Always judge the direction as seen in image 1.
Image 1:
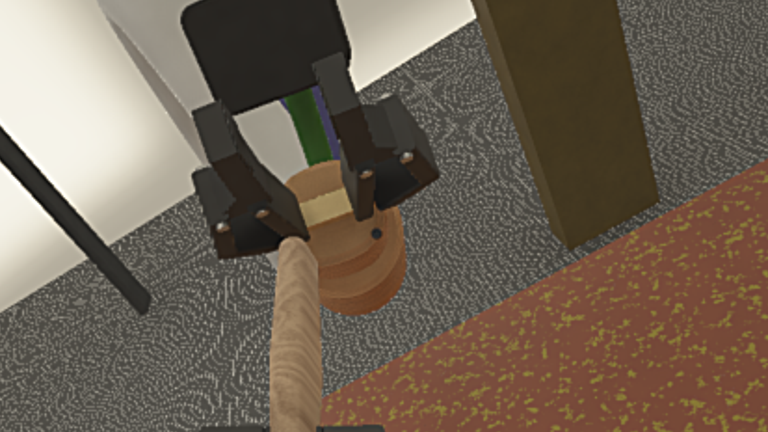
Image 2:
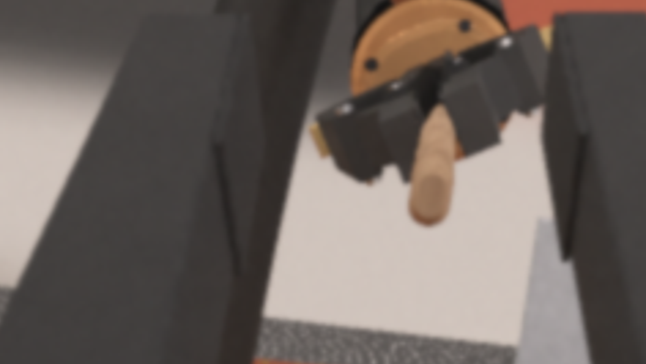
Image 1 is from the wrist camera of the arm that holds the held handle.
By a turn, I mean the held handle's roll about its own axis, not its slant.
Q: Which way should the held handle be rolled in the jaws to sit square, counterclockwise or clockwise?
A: Clockwise
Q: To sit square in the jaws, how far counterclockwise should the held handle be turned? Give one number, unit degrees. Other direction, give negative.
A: -32
